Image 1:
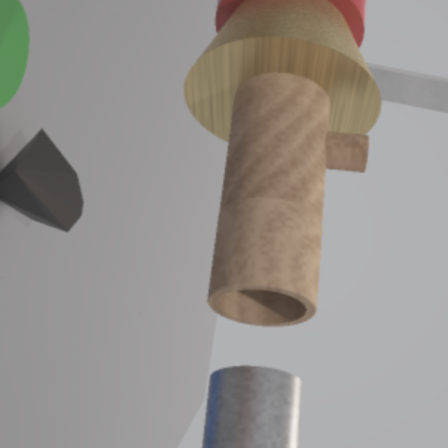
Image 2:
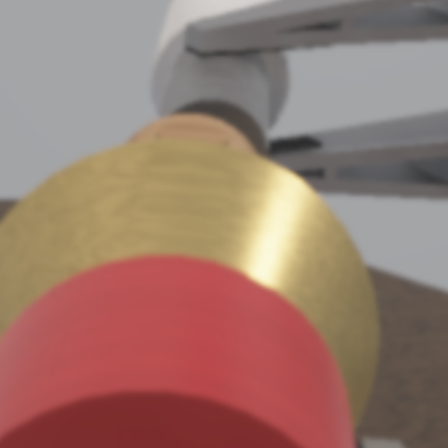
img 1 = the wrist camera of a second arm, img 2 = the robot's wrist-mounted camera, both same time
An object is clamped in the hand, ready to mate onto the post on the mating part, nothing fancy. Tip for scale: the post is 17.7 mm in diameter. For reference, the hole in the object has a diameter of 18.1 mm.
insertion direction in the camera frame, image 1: [-0.06, 0.88, -0.47]
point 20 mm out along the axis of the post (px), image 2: [204, 200]
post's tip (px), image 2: [210, 155]
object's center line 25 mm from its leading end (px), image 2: [180, 255]
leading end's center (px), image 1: [261, 307]
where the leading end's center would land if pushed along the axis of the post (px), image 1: [255, 385]
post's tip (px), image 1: [255, 381]

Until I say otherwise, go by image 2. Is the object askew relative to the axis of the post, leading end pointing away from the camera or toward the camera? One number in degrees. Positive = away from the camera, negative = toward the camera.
+1
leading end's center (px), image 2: [187, 190]

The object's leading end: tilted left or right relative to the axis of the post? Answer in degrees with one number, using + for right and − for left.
-1
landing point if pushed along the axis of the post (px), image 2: [193, 153]
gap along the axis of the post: 16 mm

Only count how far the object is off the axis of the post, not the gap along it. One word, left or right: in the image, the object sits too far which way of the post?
left
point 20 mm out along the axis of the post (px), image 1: [263, 285]
